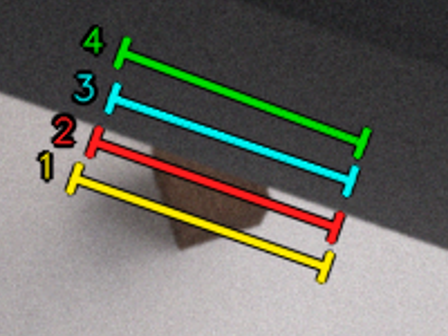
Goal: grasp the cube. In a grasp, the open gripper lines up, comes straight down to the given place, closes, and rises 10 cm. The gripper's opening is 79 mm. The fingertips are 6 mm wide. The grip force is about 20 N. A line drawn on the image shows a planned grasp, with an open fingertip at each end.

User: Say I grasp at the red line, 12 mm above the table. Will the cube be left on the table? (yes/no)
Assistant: no
